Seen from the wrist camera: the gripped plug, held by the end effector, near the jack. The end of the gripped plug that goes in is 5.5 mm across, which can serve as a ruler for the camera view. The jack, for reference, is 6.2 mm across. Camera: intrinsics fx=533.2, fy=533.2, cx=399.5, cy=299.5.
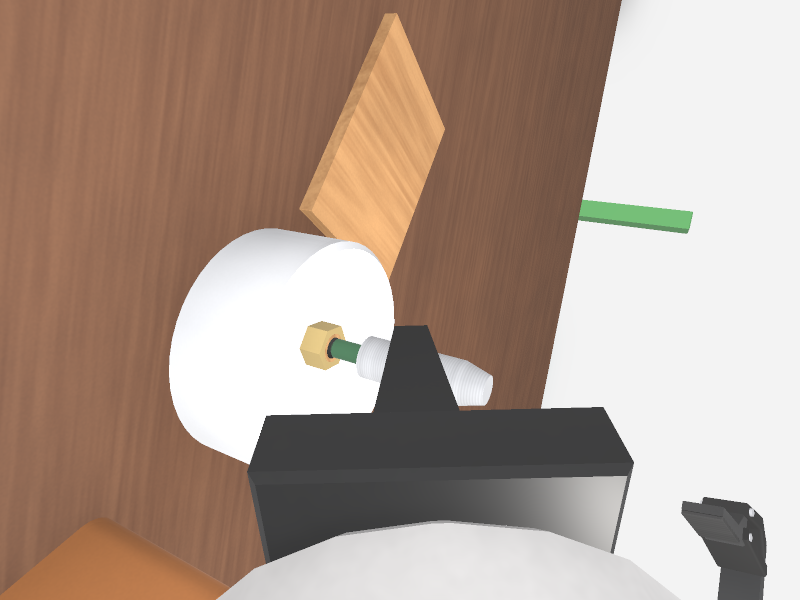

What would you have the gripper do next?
It's lined up and straight, so guide it straight in.

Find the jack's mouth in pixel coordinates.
[333, 347]

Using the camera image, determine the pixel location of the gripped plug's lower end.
[334, 347]

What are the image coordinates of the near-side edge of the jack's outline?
[327, 346]

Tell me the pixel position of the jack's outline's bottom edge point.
[330, 358]

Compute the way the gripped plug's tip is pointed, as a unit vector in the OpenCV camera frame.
[-0.88, -0.19, 0.44]

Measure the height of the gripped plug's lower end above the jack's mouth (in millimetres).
0 mm

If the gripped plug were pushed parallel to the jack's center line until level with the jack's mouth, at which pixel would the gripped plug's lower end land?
[333, 347]

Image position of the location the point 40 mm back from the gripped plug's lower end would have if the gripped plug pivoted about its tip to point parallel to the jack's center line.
[466, 384]

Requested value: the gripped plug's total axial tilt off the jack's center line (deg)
0°
